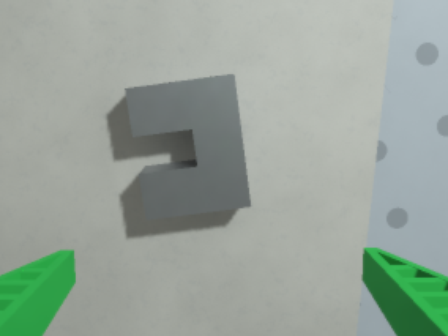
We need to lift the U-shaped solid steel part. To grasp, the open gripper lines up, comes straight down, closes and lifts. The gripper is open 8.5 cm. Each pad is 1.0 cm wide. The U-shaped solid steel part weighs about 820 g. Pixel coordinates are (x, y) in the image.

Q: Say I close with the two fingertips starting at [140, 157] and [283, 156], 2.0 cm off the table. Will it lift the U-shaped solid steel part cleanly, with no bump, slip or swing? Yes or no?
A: Yes
